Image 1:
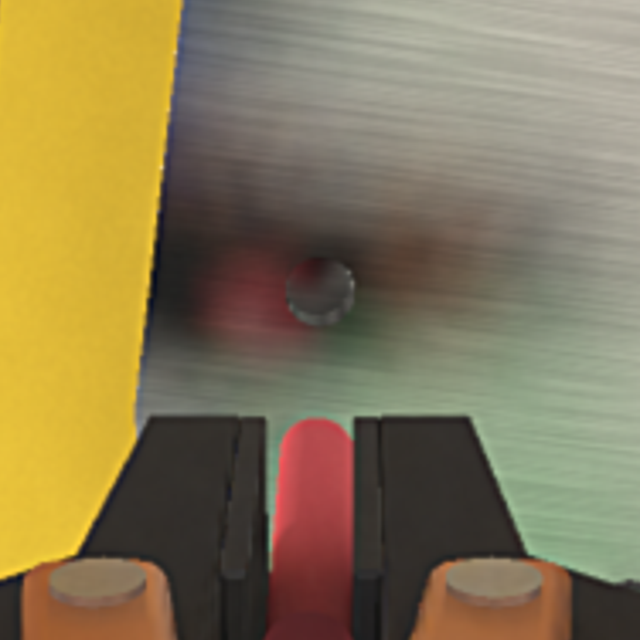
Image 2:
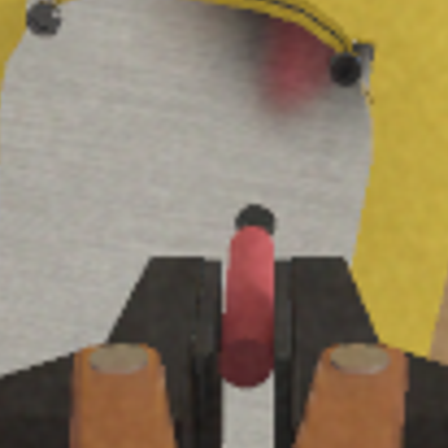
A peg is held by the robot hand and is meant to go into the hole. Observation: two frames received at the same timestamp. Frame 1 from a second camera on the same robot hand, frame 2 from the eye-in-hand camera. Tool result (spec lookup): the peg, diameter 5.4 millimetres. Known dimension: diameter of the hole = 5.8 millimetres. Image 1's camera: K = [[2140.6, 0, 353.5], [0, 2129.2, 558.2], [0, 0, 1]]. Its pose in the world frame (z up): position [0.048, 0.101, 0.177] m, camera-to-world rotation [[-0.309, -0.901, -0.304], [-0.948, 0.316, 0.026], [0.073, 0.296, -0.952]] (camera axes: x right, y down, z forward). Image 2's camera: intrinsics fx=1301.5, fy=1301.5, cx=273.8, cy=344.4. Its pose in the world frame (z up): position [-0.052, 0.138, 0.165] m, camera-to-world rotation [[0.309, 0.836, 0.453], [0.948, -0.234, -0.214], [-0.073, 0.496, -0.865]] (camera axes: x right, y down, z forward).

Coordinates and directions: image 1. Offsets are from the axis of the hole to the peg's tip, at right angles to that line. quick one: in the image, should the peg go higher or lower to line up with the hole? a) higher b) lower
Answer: a

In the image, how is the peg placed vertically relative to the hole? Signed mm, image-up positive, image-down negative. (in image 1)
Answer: -7.7 mm

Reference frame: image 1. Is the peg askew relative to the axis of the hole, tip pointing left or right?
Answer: right

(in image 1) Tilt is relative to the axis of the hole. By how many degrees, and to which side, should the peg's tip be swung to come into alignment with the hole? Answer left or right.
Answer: 4 degrees, left

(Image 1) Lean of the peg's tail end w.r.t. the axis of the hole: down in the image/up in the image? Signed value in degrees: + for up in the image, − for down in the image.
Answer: -6

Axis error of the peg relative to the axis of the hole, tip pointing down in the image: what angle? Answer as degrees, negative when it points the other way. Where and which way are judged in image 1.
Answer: -6
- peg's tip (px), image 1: [317, 452]
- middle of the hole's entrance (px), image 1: [320, 291]
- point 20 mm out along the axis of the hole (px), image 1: [335, 339]
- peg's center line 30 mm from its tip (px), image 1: [309, 626]
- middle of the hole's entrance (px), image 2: [255, 223]
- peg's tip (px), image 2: [251, 248]
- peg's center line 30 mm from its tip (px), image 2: [246, 348]
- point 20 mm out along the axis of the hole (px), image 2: [241, 290]
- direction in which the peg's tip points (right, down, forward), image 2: [0.00, -0.40, 0.92]
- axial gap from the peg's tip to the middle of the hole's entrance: 23.7 mm
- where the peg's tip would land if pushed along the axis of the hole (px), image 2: [267, 172]
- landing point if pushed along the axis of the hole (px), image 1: [301, 382]

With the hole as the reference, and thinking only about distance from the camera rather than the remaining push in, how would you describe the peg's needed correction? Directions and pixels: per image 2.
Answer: Further from the camera

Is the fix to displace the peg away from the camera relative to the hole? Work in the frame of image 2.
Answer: Yes

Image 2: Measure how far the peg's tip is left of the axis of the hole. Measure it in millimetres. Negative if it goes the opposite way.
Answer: -0.1

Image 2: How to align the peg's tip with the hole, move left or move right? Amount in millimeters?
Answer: left, 0.1 mm
